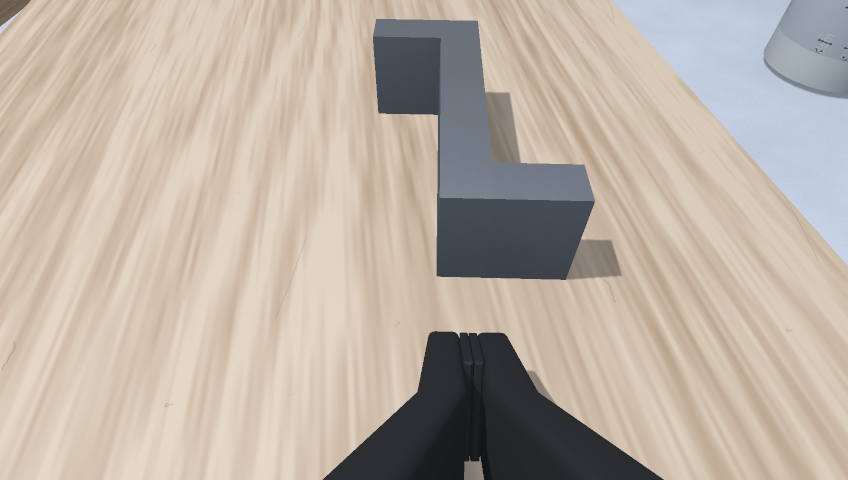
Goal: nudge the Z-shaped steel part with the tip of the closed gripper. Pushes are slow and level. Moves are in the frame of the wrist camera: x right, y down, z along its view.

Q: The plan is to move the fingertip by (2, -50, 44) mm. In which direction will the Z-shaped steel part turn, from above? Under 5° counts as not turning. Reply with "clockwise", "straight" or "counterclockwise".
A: straight

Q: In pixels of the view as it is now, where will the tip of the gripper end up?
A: (462, 190)

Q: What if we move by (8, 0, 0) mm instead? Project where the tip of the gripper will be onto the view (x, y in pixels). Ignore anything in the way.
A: (499, 378)

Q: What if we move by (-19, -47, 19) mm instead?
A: (393, 191)
